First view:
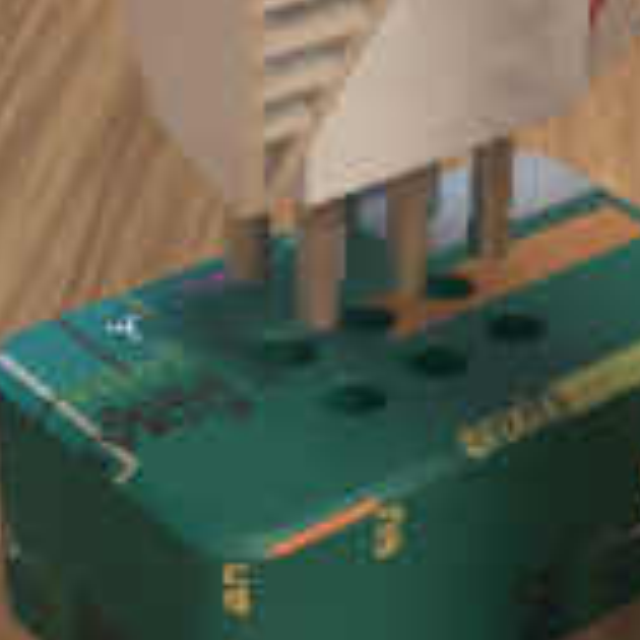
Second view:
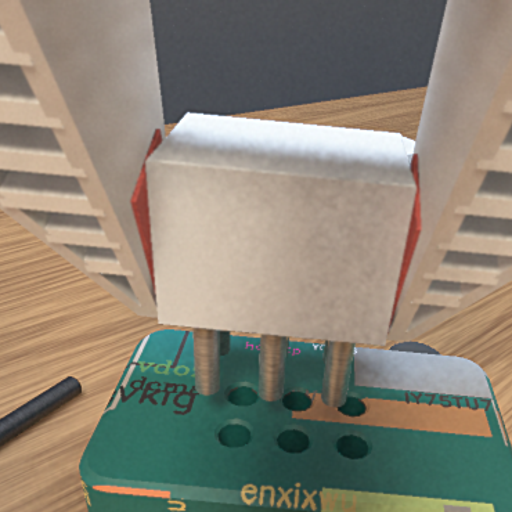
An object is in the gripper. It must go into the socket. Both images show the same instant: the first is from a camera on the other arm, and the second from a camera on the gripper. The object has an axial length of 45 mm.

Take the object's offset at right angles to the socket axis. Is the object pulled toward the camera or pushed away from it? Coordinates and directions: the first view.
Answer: pulled
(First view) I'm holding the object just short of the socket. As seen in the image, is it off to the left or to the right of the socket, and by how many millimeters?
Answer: To the left, 3.8 mm
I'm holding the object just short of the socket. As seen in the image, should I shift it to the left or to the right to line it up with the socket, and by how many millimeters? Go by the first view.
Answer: To the right, 3.8 mm
